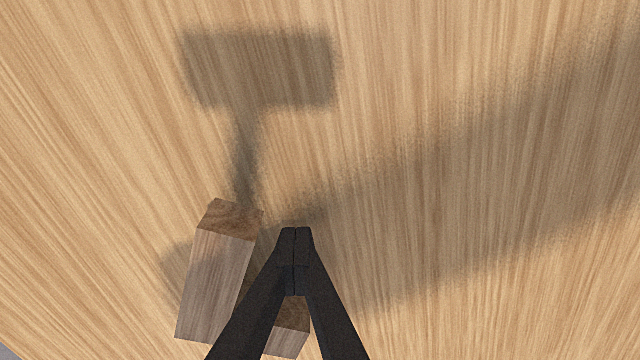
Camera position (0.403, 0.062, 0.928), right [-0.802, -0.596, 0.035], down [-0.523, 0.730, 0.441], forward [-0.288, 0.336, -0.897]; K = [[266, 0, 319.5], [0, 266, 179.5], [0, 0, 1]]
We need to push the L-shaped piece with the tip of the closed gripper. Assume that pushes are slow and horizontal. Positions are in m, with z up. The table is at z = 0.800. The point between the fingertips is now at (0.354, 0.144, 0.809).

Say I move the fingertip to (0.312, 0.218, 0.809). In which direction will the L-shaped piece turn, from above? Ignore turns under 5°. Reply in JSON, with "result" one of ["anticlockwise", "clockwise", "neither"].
{"result": "clockwise"}
